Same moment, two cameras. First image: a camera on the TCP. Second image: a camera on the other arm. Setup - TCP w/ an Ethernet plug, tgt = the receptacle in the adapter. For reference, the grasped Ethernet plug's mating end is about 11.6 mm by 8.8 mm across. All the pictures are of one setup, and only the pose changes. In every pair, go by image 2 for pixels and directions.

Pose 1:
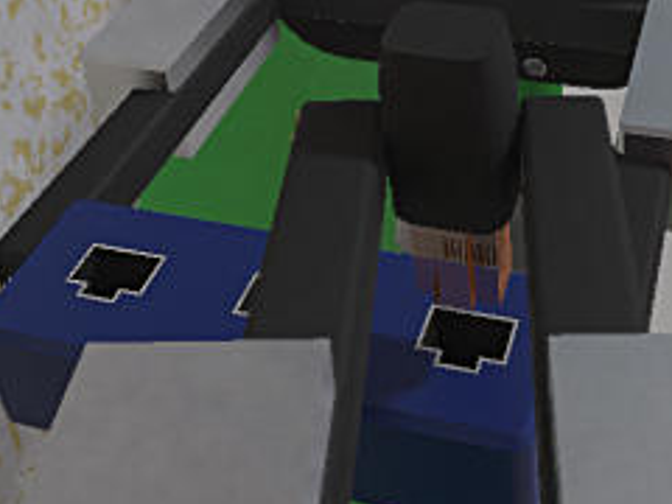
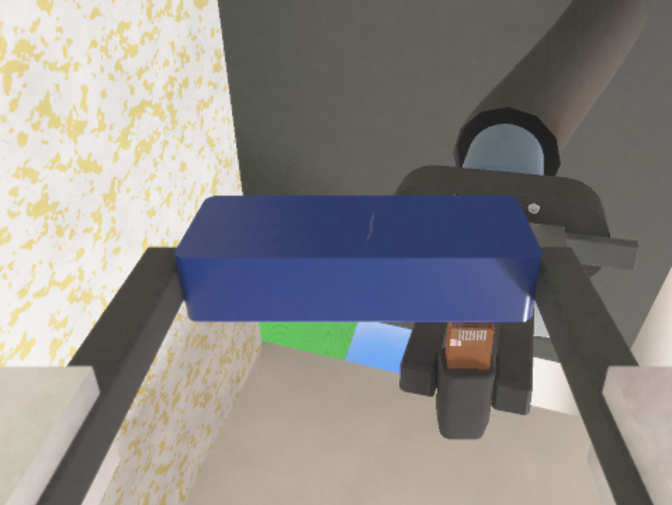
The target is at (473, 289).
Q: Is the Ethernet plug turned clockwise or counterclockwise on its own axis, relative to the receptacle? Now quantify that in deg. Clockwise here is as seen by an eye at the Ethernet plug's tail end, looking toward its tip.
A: 0°

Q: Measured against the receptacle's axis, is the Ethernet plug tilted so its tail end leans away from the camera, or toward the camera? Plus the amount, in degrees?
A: 0°

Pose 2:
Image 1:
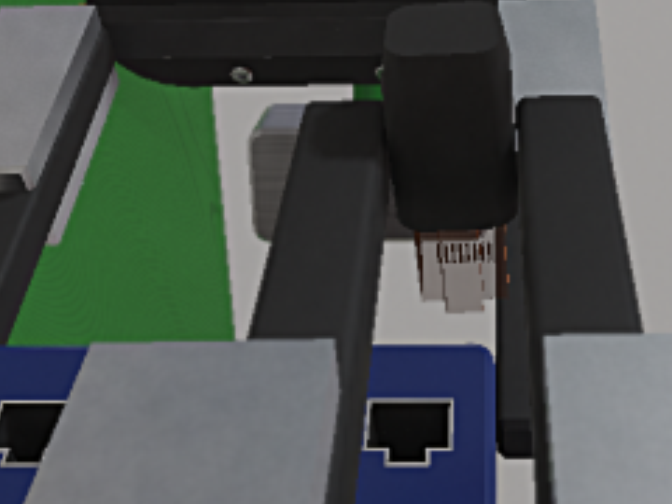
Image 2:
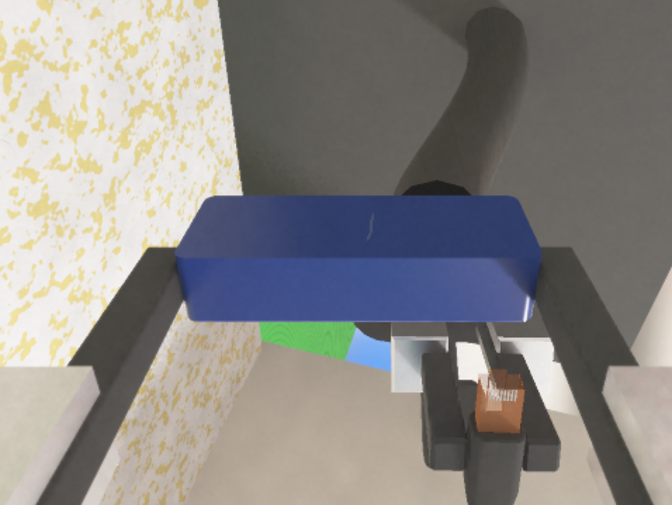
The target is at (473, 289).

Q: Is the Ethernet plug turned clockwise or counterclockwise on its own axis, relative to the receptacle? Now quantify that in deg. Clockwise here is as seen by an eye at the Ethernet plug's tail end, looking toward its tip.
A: Counterclockwise, 1°

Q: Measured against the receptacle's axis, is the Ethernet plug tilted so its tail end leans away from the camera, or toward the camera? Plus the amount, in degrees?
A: Toward, 10°

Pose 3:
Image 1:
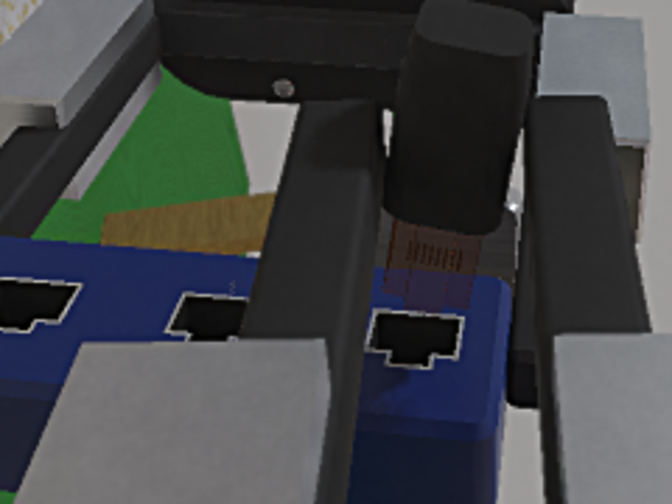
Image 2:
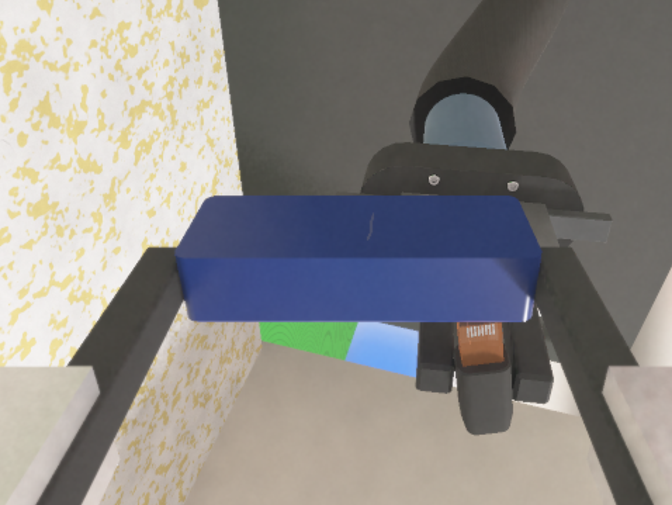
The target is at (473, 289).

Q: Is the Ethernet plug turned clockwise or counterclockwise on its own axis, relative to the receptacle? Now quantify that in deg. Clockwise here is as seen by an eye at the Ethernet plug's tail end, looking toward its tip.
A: Clockwise, 1°

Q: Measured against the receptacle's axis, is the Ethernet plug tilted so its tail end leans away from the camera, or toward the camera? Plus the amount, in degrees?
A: Away, 2°

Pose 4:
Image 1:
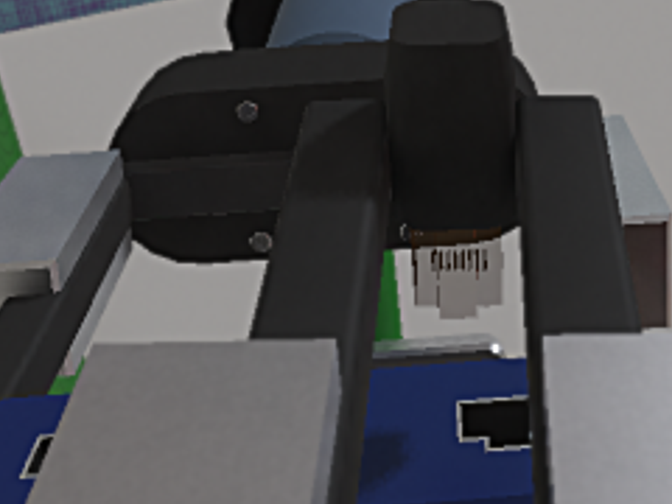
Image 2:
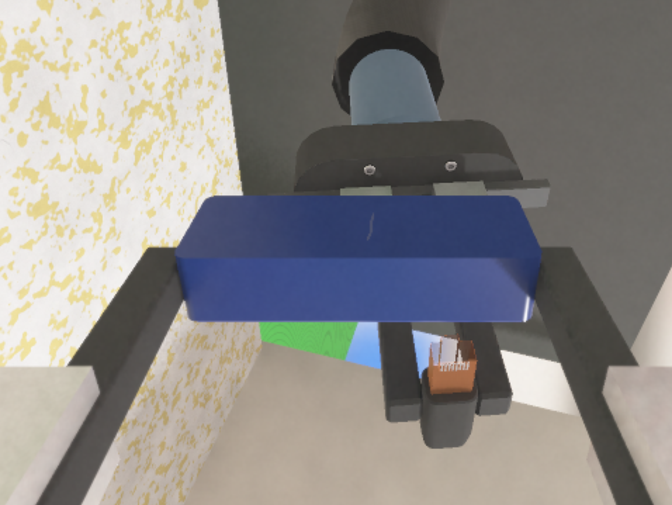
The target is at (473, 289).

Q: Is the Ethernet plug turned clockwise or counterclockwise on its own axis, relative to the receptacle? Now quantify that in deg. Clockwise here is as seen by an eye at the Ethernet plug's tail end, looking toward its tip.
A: Clockwise, 4°

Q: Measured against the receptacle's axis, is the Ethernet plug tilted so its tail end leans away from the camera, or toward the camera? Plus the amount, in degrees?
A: Away, 10°

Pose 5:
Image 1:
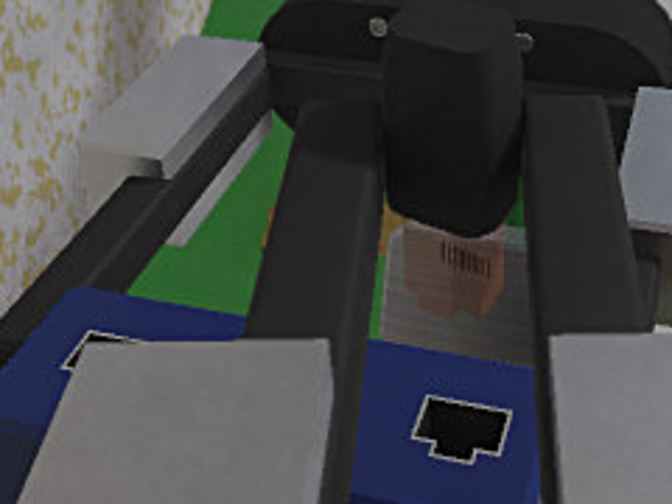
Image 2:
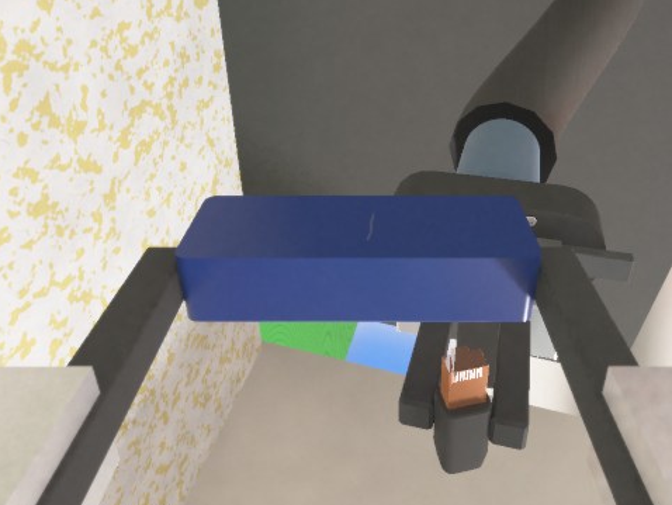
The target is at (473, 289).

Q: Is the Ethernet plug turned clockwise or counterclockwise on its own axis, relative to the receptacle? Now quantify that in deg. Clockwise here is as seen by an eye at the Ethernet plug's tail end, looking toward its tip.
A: Clockwise, 12°

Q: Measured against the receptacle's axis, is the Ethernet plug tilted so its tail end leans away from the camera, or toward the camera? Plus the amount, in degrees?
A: Away, 1°

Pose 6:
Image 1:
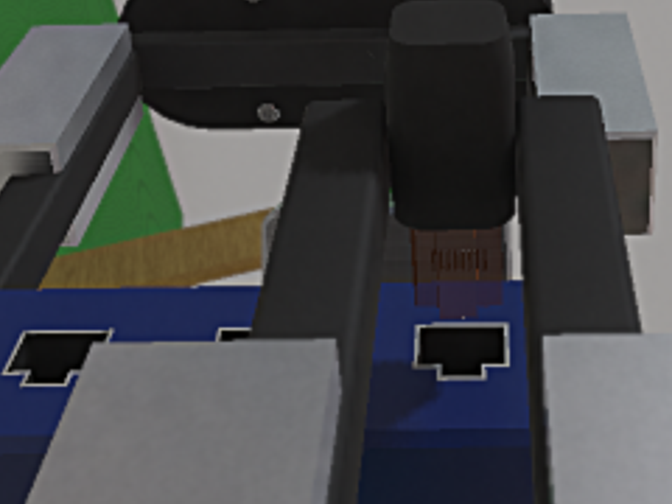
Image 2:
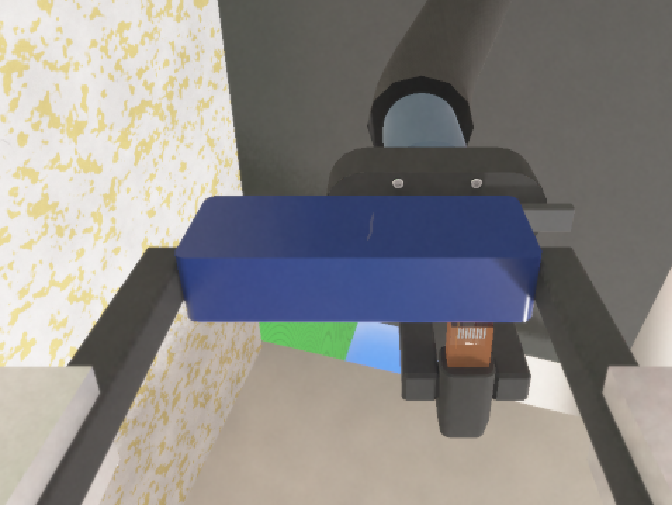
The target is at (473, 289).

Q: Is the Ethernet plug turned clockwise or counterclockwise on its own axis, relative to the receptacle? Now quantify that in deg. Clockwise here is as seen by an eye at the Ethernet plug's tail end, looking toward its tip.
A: 0°

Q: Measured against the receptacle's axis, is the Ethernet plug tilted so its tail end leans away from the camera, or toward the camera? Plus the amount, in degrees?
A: 0°
